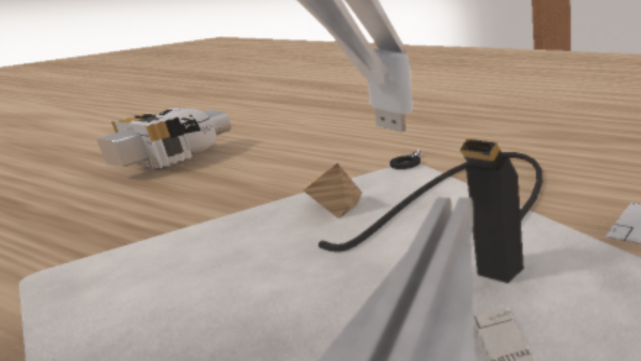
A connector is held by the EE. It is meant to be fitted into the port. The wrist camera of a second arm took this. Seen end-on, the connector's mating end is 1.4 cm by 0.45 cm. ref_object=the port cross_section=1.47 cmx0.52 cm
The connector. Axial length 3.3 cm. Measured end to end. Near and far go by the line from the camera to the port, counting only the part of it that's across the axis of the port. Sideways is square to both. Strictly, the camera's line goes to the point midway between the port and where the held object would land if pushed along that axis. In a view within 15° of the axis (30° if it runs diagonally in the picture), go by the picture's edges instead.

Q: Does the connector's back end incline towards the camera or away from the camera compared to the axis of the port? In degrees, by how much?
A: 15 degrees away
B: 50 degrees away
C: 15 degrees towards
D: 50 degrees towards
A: A

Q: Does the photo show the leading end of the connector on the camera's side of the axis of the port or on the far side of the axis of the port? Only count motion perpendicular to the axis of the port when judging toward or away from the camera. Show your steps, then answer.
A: Tip at [392, 128], port at [477, 146]
Gap along the axis ≈ 19.9 mm
Pushed straight in, it lands at [414, 156]
Its miss has a component of 25.3 px away from the camera
Scale that way ≈ 1.44 px/mm
Offset = 25.3 / 1.44 = 17.6 mm
=> Far side

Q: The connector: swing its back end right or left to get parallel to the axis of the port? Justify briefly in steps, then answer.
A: Tip at [392, 128]
30 mm back along its center line: [387, 59]
If it were straight, that would be at [353, 77]
The difference has a component of 37.6 px right
At about 2.49 px/mm, that's 37.6 / 2.49 = 15.1 mm
Its back end leans asin(15.1 / 30) = 30° that way, so its tip points left
=> Left

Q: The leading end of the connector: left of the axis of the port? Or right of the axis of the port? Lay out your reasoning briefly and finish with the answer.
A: Tip at [392, 128], port at [477, 146]
Gap along the axis ≈ 19.9 mm
Pushed straight in, it lands at [414, 156]
Its miss has a component of 59.0 px left
Scale that way ≈ 2.17 px/mm
Offset = 59.0 / 2.17 = 27.2 mm
=> Left
